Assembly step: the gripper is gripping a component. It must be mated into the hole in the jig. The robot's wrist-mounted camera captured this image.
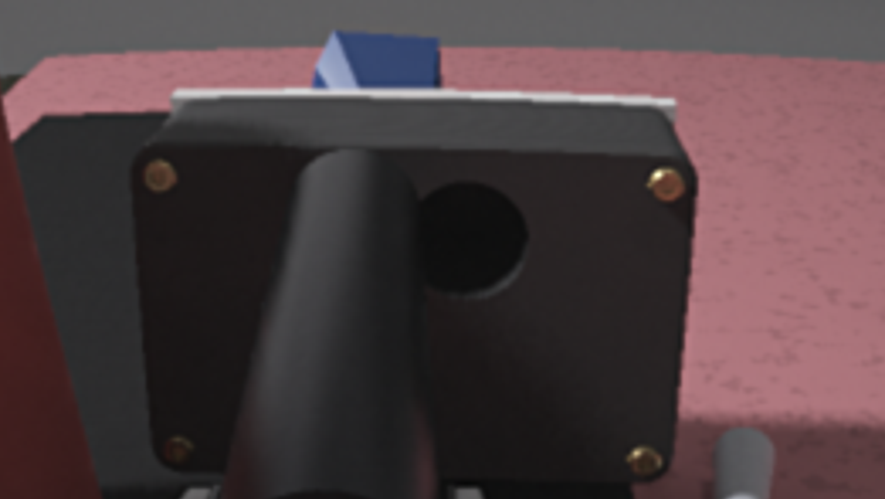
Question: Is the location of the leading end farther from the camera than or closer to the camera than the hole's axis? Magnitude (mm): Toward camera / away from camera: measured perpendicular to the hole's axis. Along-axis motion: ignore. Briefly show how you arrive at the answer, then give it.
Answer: Leading end at [353, 213], hole at [466, 241]
Gap along the axis ≈ 17.7 mm
Pushed straight in, it lands at [363, 181]
Its miss has a component of 42.2 px closer to the camera
Scale that way ≈ 5.78 px/mm
Offset = 42.2 / 5.78 = 7.3 mm
So: 7.3 mm closer
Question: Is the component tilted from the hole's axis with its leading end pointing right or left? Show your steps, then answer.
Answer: Leading end at [353, 213]
50 mm back along its center line: [343, 340]
If it were straight, that would be at [315, 338]
The difference has a component of 27.2 px right
At about 8.43 px/mm, that's 27.2 / 8.43 = 3.2 mm
Its back end leans asin(3.2 / 50) = 4° that way, so its leading end points left
So: left
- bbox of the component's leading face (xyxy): [286, 149, 420, 276]
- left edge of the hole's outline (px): [404, 231]
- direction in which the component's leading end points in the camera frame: [-0.06, -0.48, 0.87]
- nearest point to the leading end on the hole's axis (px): [464, 277]
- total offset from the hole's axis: 19.7 mm
